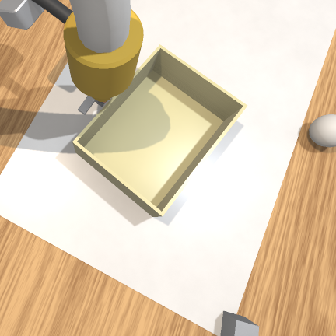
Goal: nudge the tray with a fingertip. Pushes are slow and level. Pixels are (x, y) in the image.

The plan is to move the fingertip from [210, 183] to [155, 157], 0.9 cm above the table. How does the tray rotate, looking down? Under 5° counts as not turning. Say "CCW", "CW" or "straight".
CW
